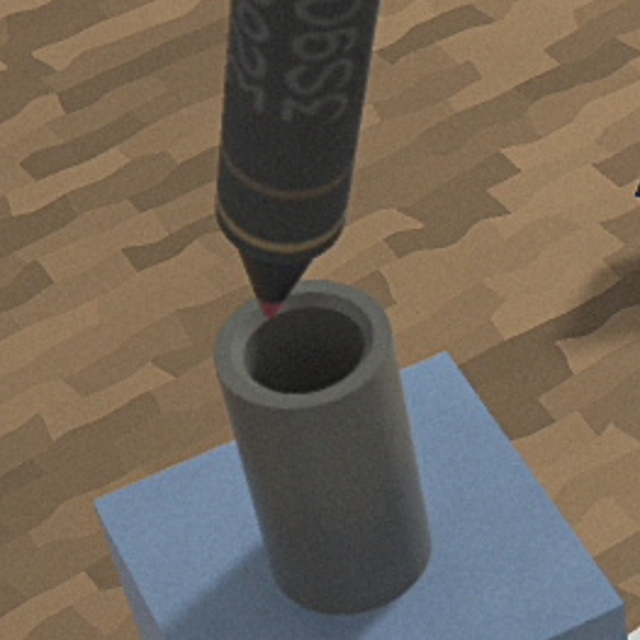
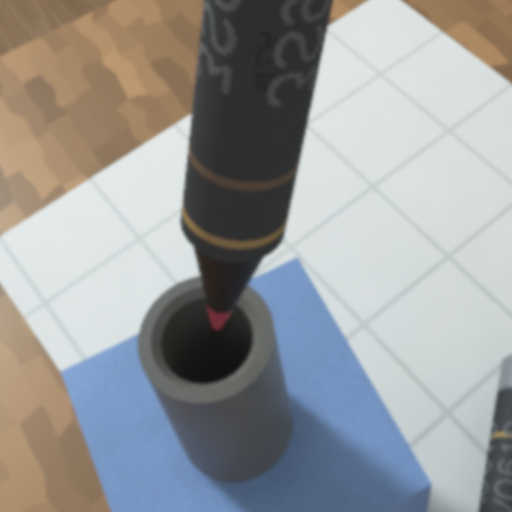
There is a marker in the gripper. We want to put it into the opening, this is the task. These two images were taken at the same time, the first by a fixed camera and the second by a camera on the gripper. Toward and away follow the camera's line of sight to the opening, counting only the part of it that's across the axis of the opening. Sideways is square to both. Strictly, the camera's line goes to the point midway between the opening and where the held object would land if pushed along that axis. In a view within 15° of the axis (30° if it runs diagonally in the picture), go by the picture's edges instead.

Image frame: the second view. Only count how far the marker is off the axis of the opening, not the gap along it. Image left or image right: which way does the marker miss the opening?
Image right
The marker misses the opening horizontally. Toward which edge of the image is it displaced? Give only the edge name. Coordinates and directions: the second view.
right
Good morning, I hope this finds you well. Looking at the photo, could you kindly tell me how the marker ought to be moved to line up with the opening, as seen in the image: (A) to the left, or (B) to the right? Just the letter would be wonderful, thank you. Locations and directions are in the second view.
A
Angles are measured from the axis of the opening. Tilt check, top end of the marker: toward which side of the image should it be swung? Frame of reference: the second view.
Left
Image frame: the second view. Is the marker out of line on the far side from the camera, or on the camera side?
On the camera side, 4 mm.
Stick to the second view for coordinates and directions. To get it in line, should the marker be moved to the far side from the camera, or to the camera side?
To the far side from the camera, 4 mm.
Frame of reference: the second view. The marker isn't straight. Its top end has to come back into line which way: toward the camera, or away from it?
toward
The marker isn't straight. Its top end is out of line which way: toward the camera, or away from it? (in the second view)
away
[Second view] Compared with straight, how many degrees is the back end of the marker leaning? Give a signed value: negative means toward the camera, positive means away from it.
+9°
